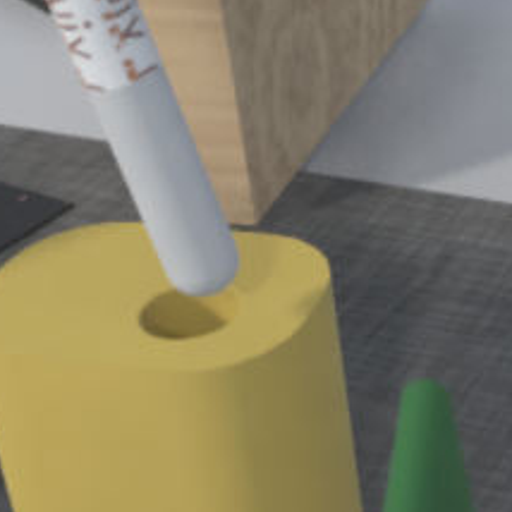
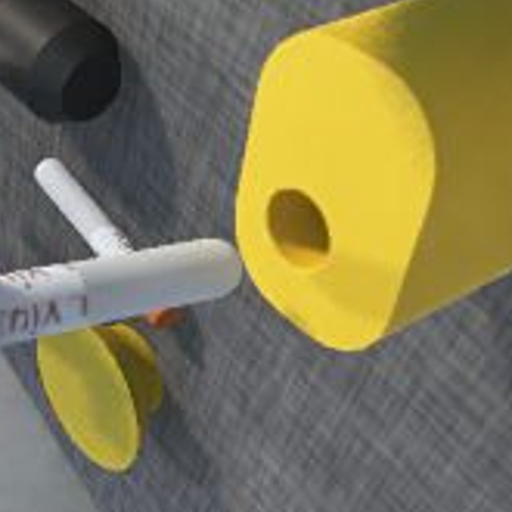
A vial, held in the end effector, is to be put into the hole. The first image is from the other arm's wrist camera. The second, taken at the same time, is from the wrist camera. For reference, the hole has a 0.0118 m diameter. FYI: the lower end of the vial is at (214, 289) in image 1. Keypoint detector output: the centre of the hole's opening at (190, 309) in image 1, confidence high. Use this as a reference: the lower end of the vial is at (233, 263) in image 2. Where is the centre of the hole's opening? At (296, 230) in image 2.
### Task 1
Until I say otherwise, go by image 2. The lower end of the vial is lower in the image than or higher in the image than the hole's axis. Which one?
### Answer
Lower
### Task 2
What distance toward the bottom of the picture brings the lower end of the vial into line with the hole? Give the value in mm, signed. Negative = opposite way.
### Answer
-1
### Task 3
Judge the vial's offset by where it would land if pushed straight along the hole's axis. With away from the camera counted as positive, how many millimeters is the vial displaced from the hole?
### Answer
8 mm
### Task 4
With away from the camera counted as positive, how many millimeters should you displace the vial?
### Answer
-8 mm
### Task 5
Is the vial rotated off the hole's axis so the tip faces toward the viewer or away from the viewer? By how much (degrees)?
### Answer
Away, 6.4 deg
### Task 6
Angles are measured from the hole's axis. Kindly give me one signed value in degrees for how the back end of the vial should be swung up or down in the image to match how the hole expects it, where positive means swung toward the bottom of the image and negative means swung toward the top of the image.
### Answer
+9.3°
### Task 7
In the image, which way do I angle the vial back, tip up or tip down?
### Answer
Tip up
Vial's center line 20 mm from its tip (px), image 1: (150, 138)
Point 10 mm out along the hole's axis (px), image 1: (177, 237)
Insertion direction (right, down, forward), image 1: [0.03, 0.89, 0.45]
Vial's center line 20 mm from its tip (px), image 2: (119, 286)
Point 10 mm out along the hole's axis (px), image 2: (242, 254)
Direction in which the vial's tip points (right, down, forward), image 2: [0.81, -0.19, 0.56]
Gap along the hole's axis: 6 mm
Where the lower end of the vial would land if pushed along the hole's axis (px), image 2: (267, 249)
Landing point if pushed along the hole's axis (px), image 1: (222, 335)
